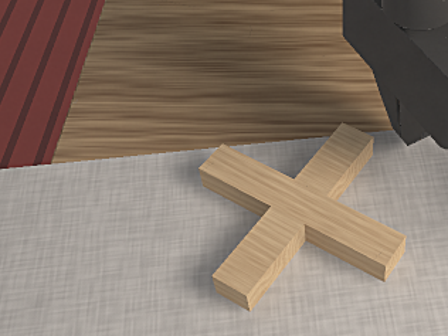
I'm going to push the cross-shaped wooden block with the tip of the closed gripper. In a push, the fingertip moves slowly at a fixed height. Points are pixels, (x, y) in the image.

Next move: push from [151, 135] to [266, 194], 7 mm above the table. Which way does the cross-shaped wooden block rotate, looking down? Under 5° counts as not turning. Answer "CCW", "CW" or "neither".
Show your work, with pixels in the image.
In the image, it goes mostly right.
The center of mass is at [299, 209].
The push's line passes through the center of mass.
Pushing right, through the center of mass, slides it with almost no turn.
Answer: neither
